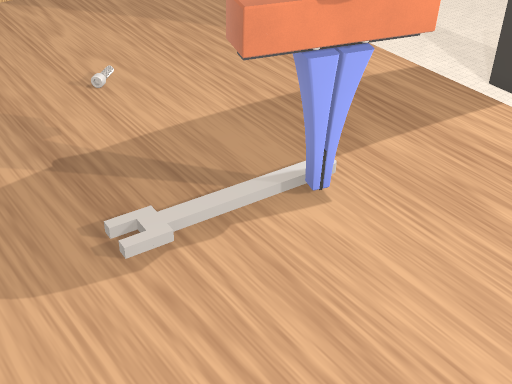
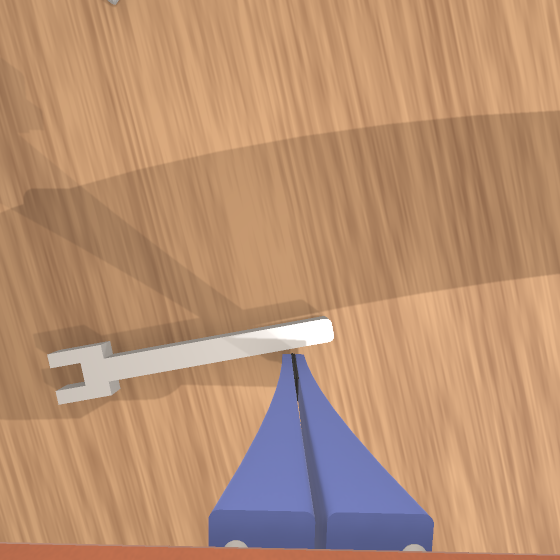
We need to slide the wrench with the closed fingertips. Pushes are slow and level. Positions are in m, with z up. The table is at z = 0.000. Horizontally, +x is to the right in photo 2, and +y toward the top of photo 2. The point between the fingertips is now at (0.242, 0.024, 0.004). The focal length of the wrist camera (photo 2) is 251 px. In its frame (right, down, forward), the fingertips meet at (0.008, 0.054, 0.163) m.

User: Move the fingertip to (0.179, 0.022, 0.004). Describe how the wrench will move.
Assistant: It slides along with almost no turn.

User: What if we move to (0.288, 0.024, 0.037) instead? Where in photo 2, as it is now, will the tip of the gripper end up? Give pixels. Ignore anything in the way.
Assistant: (386, 387)
